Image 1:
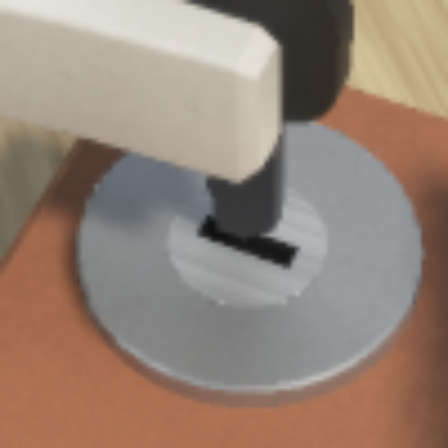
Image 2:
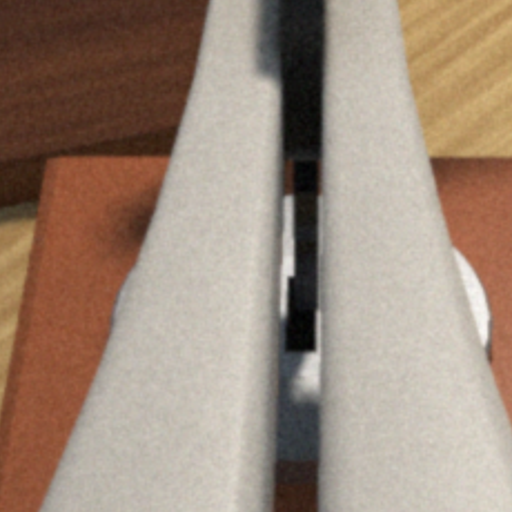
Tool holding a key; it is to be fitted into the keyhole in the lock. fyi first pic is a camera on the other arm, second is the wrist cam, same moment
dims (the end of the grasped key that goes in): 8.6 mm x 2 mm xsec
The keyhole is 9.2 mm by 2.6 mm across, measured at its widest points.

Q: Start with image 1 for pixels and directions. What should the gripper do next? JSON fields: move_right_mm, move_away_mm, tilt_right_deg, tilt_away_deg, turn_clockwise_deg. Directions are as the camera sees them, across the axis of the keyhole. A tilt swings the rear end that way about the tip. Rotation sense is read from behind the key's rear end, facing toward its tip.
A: {"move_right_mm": 1.1, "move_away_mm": 0.0, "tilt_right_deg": 0, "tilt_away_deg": 0, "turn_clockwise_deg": 0}
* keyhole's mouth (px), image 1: (247, 241)
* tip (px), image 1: (235, 226)
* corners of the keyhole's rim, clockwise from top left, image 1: (207, 214), (299, 247), (288, 269), (196, 235)
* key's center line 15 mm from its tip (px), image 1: (232, 123)
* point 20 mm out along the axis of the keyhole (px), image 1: (244, 104)
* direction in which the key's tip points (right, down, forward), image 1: [0.10, 0.67, 0.74]
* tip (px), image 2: (307, 299)
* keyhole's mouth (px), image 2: (301, 314)
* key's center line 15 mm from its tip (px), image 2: (305, 155)
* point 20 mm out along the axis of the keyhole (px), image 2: (299, 122)
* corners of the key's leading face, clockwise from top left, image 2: (295, 289), (319, 289), (318, 310), (294, 310)
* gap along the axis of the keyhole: 2.5 mm
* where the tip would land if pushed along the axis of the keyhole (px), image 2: (307, 322)
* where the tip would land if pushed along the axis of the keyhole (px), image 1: (235, 242)
